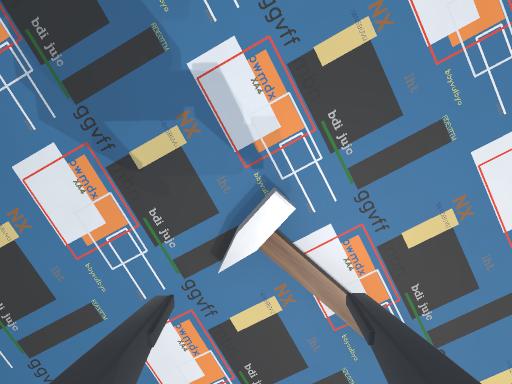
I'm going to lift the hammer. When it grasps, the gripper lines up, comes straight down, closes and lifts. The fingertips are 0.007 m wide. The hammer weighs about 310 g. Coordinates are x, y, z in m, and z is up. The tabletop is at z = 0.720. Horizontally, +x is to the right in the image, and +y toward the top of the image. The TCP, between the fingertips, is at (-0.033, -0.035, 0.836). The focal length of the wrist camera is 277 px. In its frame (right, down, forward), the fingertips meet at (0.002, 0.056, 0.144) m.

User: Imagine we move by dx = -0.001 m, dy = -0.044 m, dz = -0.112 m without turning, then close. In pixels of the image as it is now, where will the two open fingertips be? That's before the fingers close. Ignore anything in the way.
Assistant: (210, 278) and (304, 277)

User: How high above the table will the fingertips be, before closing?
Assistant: 0.005 m

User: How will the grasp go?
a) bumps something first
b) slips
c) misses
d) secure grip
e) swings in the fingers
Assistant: a
